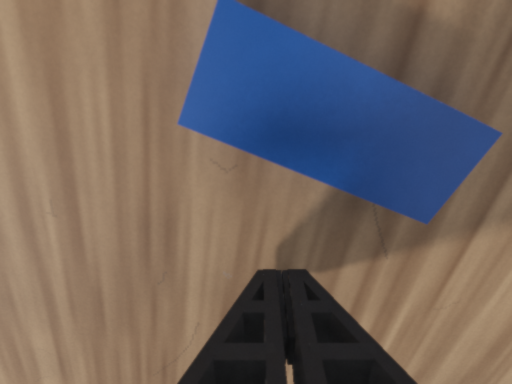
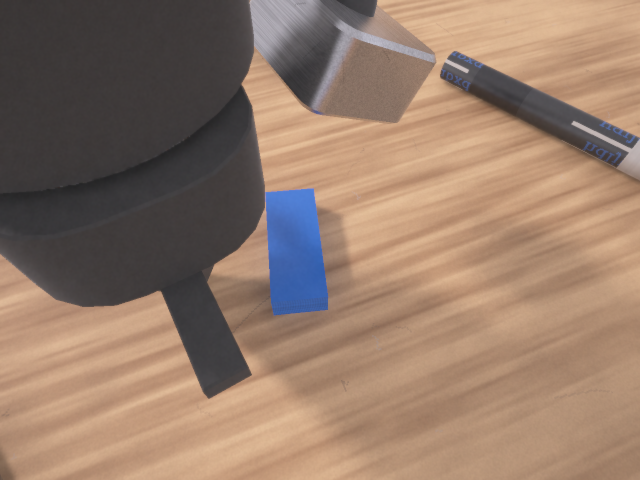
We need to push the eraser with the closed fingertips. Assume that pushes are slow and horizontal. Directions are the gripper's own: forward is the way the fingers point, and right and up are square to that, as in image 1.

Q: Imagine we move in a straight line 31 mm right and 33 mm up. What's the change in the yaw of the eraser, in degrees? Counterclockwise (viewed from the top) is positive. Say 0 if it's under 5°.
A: 29
